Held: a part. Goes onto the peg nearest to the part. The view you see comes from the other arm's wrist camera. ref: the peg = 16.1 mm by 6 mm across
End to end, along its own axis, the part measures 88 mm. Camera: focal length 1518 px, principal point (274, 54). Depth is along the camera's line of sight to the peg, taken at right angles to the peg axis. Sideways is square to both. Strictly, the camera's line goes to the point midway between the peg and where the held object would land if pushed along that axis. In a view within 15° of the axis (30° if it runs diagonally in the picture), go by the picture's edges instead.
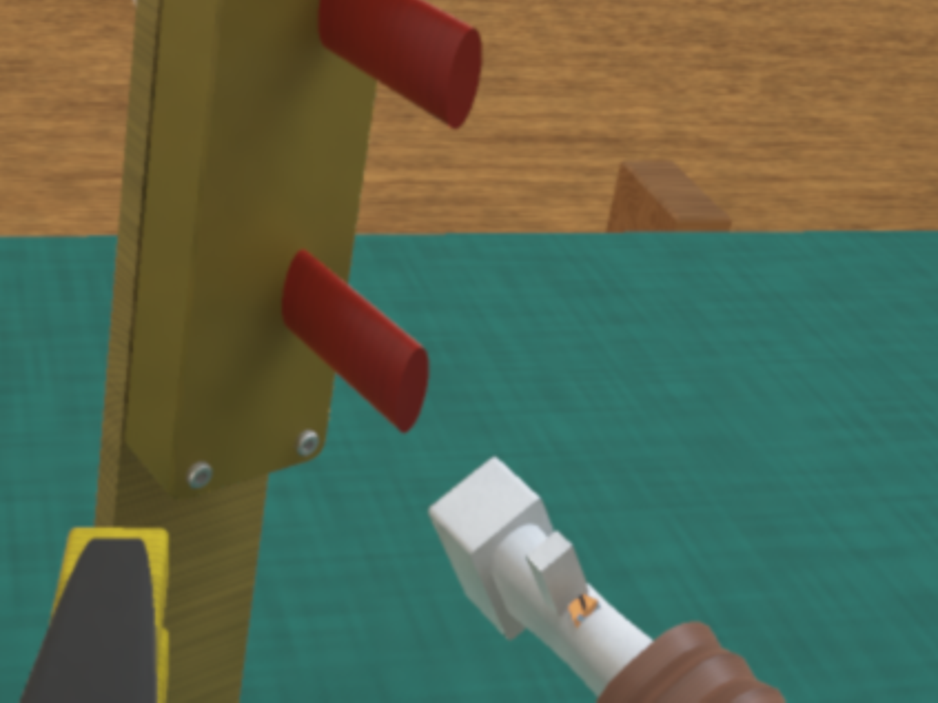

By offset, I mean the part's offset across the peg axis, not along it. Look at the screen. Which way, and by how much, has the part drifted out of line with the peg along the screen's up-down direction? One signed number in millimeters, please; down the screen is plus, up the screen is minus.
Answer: +8.6 mm
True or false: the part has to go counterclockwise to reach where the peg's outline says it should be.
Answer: False.
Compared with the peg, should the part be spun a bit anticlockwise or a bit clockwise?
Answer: clockwise
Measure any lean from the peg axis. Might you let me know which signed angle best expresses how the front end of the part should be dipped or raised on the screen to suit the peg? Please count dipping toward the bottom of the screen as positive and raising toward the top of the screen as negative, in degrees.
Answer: +2°
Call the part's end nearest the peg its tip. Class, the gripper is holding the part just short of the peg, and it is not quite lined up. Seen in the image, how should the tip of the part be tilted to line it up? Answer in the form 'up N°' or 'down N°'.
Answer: down 2°
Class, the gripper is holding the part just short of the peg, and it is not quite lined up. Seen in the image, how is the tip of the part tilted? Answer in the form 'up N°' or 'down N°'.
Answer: up 2°
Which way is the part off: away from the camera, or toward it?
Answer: away
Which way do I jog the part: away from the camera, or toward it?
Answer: toward
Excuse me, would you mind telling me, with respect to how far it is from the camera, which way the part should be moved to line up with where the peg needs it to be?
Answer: Nearer the camera
